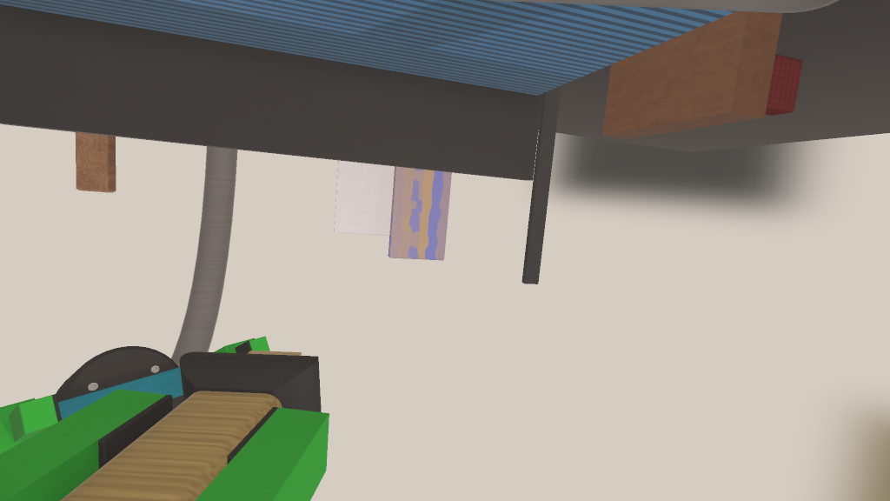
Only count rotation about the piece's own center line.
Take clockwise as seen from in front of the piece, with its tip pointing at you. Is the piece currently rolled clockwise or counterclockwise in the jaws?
Clockwise
